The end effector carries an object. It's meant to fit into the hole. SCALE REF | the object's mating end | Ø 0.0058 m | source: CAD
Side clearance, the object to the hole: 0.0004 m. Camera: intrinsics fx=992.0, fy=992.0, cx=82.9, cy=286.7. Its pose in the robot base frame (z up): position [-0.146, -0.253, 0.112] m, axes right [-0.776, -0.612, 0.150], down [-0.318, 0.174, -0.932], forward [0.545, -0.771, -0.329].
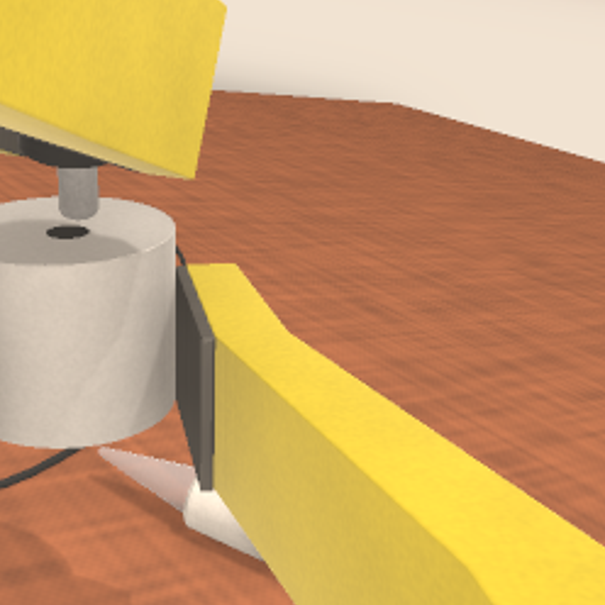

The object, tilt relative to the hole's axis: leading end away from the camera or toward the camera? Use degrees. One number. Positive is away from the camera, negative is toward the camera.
16

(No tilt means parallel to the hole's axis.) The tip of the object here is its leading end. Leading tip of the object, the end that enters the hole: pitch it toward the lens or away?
Toward the lens

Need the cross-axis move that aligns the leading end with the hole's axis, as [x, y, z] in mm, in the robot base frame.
[1.5, 0.9, -0.3]

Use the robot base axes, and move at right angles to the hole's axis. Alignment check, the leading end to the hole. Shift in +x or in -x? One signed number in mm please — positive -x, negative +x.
-1.5

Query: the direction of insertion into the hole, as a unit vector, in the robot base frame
[-0.13, -0.13, -0.98]

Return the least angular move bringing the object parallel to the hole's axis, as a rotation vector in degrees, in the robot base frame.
[12, 11, -3]

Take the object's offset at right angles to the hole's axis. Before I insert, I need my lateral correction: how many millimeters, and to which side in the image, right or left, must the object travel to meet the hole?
1.8 mm, left

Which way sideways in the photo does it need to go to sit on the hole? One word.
left
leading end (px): (78, 210)
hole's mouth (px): (67, 232)
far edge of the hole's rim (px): (67, 225)
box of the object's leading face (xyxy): [59, 199, 98, 220]
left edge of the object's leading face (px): (59, 210)
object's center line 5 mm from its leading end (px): (78, 181)
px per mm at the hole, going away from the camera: 2.0
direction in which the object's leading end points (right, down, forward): [0.02, 0.80, 0.60]
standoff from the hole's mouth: 3.4 mm
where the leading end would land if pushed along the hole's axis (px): (79, 232)
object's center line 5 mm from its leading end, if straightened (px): (77, 177)
